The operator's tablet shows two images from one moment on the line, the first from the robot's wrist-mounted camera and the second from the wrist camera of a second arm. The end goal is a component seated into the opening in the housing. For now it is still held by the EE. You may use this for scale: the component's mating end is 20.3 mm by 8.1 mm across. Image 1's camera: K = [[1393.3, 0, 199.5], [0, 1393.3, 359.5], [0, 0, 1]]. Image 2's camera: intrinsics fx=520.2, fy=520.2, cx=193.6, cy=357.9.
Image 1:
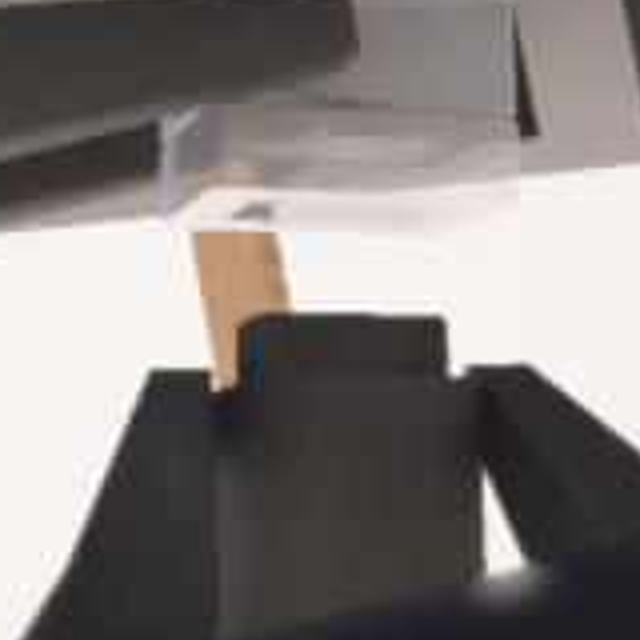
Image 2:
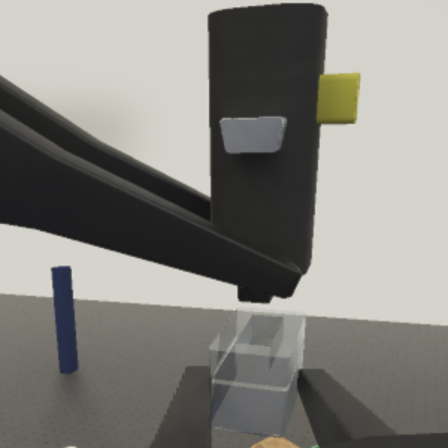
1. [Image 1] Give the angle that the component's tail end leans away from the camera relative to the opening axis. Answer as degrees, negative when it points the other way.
0
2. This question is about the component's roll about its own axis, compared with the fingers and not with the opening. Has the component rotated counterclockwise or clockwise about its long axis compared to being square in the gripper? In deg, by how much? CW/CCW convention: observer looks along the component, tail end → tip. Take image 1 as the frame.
Clockwise, 16 degrees
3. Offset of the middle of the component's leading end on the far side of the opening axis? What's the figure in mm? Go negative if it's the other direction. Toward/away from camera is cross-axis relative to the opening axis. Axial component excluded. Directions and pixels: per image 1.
0.0
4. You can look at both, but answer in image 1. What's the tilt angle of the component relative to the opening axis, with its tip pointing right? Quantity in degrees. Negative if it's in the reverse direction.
0
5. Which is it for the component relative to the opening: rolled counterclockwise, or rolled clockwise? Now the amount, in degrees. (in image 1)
0 degrees
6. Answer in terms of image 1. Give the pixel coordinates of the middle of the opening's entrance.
(335, 214)
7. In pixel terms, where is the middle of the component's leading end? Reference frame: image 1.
(340, 317)
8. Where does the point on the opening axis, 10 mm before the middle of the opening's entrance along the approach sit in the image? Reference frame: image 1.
(338, 309)
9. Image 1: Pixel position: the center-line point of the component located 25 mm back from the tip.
(348, 561)
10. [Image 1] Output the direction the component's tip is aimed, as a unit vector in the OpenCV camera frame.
[-0.02, -1.00, 0.10]
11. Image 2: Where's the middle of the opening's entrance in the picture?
(260, 329)
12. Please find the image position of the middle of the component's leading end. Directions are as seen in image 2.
(261, 291)
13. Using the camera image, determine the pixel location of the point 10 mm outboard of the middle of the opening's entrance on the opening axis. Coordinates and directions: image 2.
(261, 294)
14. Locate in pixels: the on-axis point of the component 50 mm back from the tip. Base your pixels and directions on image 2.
(267, 77)
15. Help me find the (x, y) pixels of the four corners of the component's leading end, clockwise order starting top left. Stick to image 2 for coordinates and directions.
(255, 280), (282, 281), (269, 304), (238, 301)
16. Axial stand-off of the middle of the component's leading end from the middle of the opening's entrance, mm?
10.8 mm
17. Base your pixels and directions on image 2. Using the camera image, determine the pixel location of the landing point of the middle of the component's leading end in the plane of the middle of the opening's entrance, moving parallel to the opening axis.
(260, 329)
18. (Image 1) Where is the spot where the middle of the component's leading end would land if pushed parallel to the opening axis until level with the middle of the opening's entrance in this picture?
(337, 214)
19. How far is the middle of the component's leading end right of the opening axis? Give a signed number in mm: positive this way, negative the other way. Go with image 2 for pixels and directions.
-0.1
